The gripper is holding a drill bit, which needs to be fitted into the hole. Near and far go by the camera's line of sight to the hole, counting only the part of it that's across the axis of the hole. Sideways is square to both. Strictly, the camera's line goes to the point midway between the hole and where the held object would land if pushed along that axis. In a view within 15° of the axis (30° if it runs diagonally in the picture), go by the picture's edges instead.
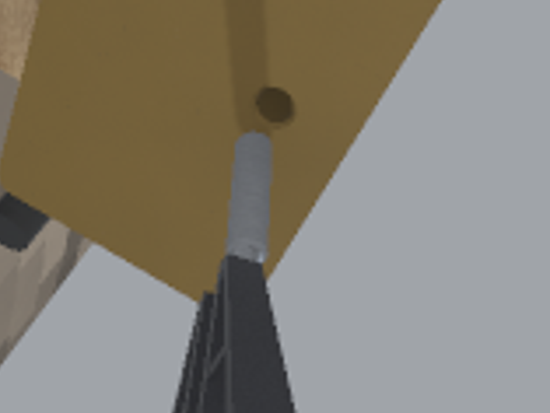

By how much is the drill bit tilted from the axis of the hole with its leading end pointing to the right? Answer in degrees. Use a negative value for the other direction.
-18

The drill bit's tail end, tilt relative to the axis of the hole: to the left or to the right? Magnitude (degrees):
18 degrees right

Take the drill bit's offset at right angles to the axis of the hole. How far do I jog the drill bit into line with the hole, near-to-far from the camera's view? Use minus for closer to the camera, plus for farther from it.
-7.9 mm
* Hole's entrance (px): (273, 107)
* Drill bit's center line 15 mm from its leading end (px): (250, 196)
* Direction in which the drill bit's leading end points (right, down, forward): [0.06, -0.71, 0.71]
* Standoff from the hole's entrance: 2.1 mm
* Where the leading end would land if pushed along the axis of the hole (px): (257, 139)
